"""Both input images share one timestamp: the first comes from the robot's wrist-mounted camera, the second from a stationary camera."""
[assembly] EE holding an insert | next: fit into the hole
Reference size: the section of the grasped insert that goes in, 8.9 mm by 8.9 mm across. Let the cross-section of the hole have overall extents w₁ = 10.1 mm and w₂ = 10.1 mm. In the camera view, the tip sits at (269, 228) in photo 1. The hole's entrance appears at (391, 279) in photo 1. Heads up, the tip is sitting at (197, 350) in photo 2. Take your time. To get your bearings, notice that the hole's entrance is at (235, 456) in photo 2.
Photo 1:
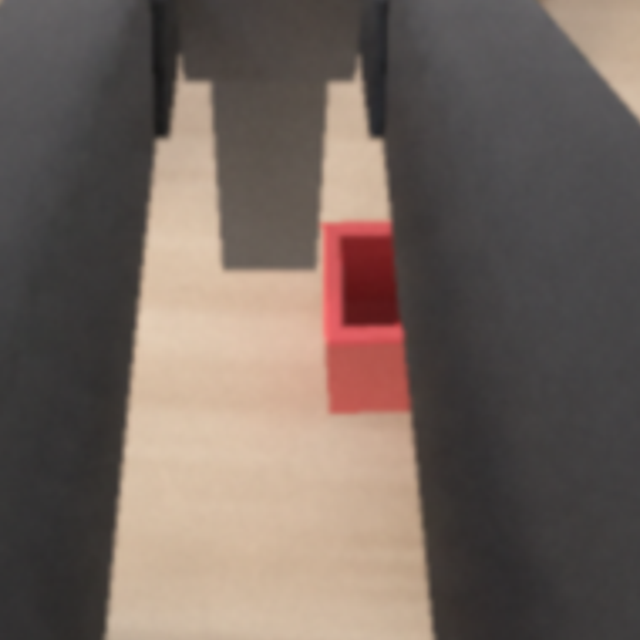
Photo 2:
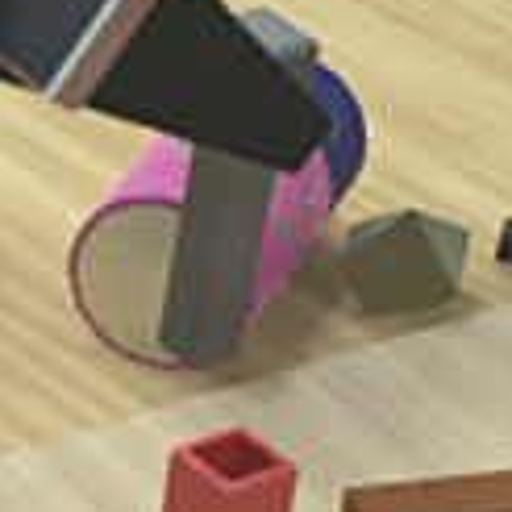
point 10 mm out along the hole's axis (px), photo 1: (392, 238)
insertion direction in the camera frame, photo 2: [0.00, 0.78, 0.62]
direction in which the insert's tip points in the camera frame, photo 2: [-0.02, 0.75, 0.66]
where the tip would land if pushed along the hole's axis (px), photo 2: (187, 418)
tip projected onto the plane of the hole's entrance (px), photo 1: (276, 280)
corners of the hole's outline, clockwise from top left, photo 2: (188, 449), (239, 430), (282, 463), (230, 482)
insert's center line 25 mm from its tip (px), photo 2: (224, 211)
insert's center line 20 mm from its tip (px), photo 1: (269, 129)
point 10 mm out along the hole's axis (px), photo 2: (244, 401)
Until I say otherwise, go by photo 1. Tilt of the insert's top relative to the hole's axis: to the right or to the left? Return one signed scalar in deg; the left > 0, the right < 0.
-3
